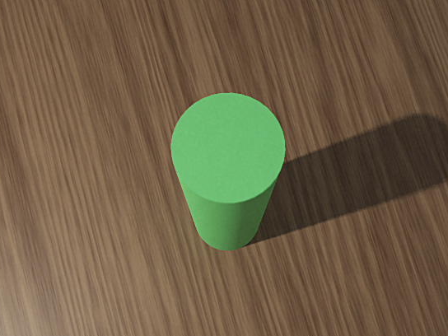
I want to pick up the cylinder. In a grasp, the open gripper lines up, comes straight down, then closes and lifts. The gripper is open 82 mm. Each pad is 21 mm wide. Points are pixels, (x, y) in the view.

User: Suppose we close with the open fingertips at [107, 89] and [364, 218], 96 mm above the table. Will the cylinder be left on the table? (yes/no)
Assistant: no
